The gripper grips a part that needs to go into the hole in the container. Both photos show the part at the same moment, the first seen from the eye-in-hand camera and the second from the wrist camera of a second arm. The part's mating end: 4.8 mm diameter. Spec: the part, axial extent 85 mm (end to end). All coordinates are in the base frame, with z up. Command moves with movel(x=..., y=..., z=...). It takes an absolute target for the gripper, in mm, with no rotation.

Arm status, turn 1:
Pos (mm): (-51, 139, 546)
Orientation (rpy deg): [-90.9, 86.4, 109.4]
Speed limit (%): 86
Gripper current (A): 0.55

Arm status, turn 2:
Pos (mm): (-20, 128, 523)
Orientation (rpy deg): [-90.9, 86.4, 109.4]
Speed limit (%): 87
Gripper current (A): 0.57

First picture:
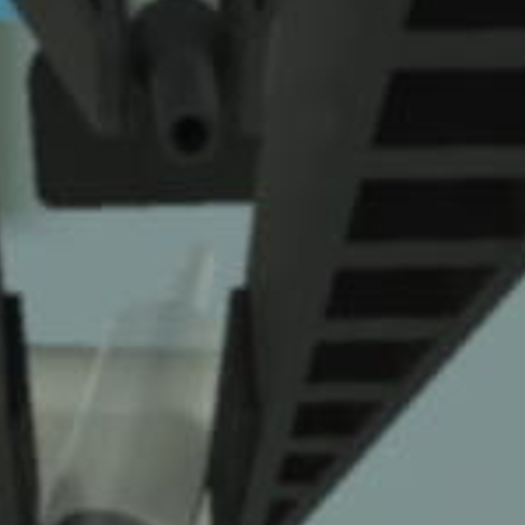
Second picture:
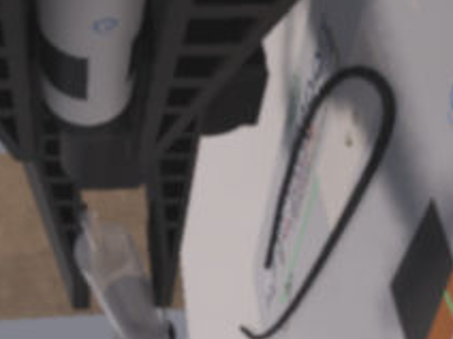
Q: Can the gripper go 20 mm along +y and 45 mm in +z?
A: movel(x=-20, y=148, z=568)
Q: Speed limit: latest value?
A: 87%
